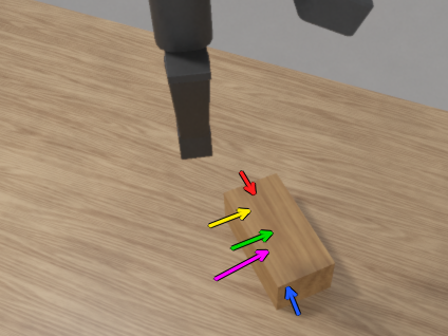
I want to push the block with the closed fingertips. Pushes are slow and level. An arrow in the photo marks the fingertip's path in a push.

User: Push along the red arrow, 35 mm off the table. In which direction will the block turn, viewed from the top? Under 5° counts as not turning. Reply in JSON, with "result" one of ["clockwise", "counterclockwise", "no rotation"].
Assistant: {"result": "no rotation"}
